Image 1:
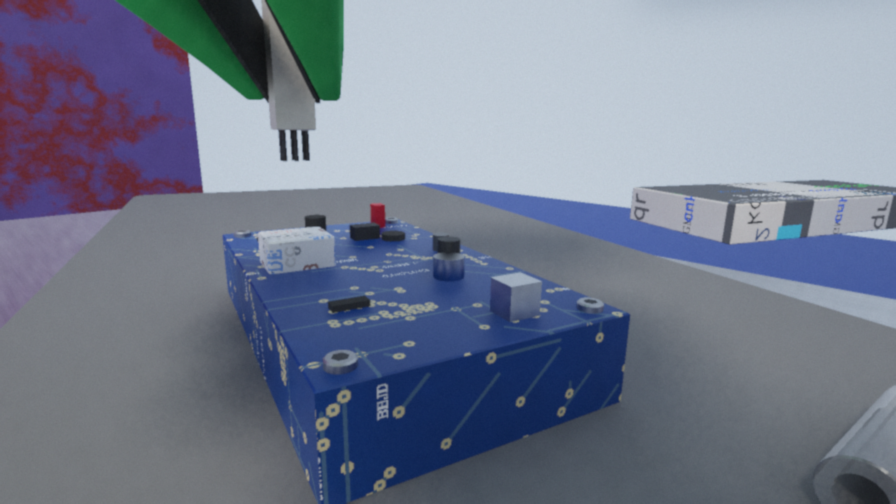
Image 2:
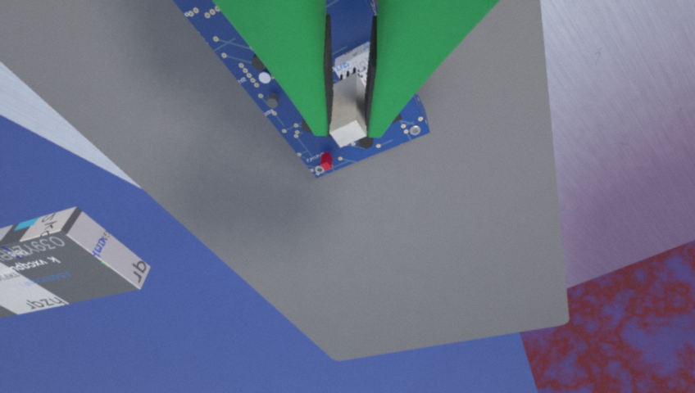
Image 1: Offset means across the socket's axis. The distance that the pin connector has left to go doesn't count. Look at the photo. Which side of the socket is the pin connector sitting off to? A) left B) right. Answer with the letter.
B
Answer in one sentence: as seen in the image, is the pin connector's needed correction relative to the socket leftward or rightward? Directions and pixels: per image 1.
Its needed correction is leftward.
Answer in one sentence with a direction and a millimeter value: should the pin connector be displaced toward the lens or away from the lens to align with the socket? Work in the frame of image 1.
It should be displaced 10 mm away from the lens.
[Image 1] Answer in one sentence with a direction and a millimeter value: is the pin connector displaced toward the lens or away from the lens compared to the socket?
It is displaced 10 mm toward the lens.
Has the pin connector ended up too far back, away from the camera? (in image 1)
No
